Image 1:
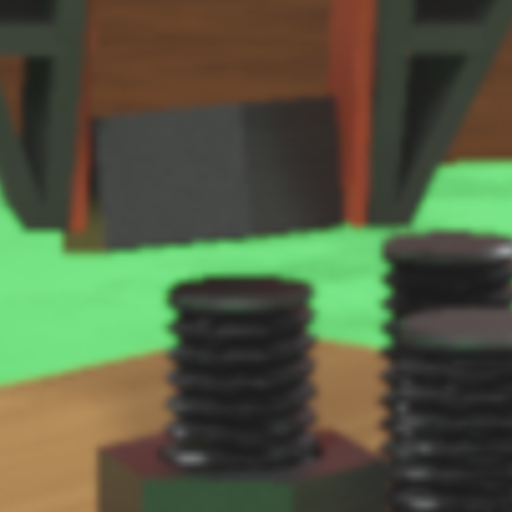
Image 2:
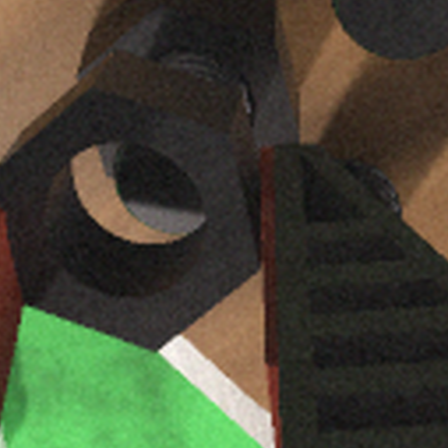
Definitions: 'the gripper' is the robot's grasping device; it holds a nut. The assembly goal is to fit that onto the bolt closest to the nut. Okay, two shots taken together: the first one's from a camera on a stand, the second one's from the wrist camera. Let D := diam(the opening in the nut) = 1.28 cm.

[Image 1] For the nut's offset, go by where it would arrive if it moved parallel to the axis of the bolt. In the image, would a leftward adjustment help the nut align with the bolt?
No
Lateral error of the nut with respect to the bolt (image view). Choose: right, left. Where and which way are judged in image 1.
Left
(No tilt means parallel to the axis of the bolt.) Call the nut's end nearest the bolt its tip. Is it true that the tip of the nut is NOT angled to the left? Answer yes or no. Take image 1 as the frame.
yes
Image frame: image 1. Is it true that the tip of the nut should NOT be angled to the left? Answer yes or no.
no
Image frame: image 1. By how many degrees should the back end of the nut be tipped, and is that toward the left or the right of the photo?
6°, toward the right.
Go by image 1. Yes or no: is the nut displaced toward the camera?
No
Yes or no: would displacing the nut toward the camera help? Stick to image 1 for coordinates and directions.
Yes
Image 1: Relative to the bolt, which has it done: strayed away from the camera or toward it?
away
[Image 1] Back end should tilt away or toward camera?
toward
